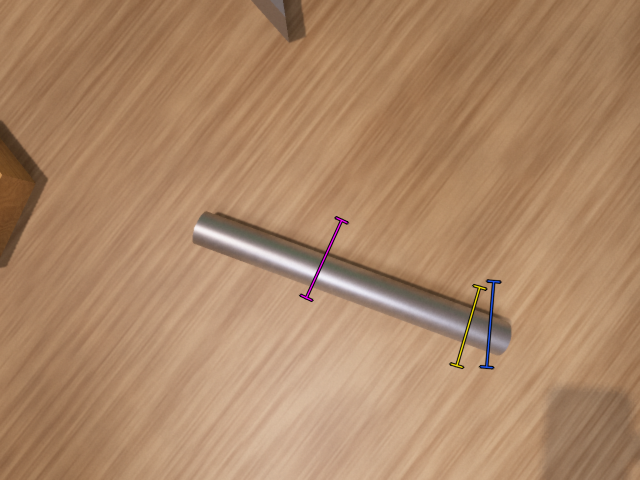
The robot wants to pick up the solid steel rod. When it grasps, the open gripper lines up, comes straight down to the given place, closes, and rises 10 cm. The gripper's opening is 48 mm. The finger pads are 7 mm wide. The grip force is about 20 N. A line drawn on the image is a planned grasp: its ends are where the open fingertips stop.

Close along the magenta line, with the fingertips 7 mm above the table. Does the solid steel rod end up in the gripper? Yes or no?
Yes
